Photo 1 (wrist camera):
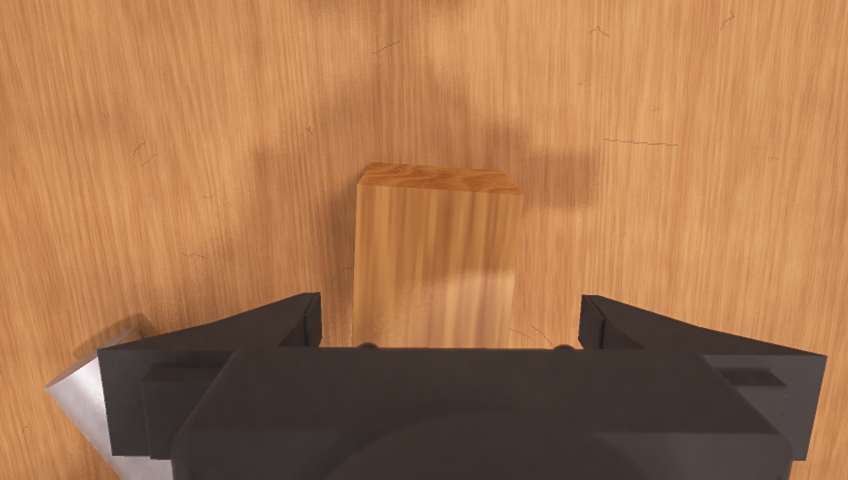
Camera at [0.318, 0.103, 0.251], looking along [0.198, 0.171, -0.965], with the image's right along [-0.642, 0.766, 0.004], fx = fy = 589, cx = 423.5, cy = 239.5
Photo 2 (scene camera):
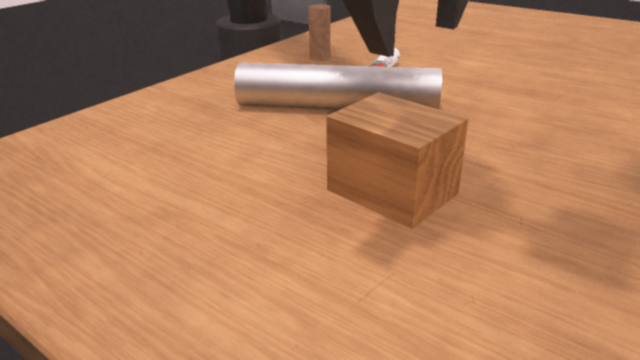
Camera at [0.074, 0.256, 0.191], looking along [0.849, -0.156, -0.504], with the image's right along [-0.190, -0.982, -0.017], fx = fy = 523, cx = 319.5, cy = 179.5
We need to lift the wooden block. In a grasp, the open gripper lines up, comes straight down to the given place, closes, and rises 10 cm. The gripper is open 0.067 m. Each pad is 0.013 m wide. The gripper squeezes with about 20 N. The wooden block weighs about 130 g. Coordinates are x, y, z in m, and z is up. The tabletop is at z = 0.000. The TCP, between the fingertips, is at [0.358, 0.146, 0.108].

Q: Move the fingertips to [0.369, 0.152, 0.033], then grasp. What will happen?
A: It's held firmly, and lifts cleanly.
